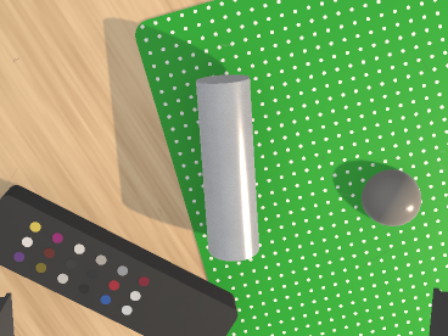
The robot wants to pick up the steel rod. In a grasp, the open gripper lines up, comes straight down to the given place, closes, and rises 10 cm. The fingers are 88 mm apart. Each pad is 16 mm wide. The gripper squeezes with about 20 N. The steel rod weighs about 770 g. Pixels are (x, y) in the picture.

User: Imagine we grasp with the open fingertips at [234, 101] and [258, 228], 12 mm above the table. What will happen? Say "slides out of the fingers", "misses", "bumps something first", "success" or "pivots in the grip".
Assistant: bumps something first
